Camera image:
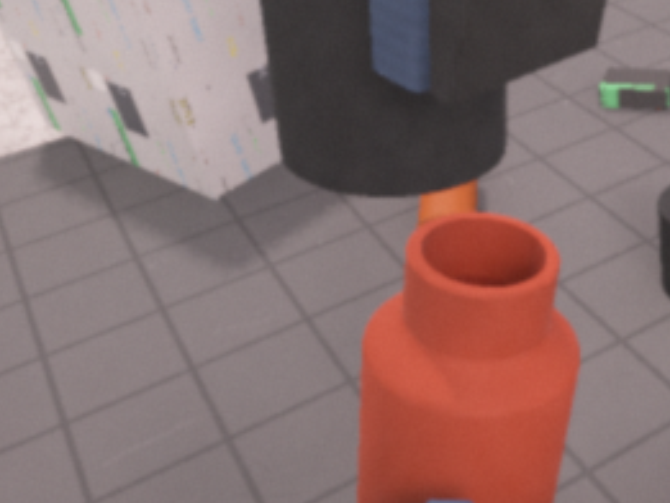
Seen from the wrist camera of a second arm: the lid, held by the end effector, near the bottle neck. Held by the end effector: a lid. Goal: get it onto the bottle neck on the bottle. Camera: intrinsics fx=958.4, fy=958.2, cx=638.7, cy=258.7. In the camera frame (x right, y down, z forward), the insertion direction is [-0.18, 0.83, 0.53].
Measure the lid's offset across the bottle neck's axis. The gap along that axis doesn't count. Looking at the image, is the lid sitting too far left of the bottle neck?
Yes
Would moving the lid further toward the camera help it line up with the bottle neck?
No
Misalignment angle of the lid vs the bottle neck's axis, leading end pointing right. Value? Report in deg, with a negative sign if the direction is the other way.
6
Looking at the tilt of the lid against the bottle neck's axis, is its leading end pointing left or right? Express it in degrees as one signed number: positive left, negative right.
-6
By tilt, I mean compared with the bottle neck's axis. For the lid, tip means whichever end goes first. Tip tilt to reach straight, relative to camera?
2° away from the camera.
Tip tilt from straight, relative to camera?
2° toward the camera.
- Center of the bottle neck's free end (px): (484, 250)
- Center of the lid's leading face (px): (395, 146)
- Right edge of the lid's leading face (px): (506, 148)
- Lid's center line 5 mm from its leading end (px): (393, 107)
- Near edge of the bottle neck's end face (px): (484, 293)
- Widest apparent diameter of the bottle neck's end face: 149 px
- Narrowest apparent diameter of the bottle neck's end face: 80 px
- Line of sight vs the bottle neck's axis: 57 degrees
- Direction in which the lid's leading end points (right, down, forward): [-0.07, 0.85, 0.52]
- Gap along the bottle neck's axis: 22.1 mm
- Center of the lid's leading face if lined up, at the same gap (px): (500, 110)
